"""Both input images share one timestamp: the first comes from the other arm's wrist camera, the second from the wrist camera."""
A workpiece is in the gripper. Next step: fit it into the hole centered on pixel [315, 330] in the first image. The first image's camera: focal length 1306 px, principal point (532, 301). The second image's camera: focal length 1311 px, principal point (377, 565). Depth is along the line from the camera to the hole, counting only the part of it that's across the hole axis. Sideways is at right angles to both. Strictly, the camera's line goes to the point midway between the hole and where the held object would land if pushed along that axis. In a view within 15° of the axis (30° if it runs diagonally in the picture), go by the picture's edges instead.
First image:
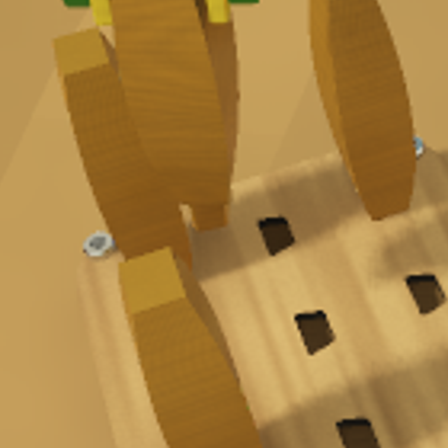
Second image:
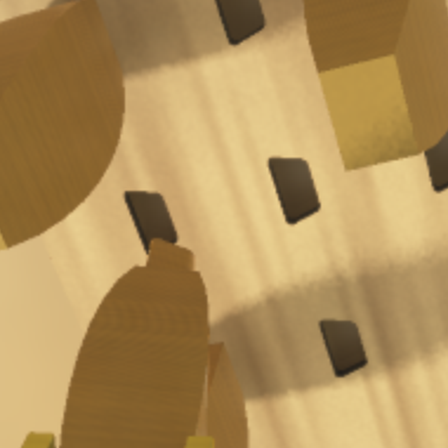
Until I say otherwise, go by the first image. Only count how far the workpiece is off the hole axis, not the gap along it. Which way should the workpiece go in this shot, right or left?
It should go right.

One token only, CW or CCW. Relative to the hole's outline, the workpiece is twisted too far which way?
CW

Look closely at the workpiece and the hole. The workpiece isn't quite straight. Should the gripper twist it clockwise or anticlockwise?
anticlockwise

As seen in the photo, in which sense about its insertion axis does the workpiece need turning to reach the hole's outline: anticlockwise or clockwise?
anticlockwise

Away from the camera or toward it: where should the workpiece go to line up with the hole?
Toward it

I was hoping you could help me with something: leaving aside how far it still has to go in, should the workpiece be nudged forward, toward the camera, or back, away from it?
forward

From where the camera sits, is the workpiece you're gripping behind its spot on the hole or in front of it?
Behind

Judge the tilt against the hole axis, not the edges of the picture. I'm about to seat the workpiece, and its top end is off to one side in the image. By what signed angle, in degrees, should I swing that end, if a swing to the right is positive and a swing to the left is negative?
-4°

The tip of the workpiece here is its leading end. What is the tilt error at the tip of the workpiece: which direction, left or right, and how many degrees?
Left, 4°

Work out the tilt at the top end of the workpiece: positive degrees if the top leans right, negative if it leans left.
+4°

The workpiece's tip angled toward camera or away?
away
